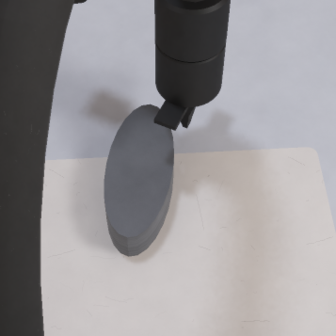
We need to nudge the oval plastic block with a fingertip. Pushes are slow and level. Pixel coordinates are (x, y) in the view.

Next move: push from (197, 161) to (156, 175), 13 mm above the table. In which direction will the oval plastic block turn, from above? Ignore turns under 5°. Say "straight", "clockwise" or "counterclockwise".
straight
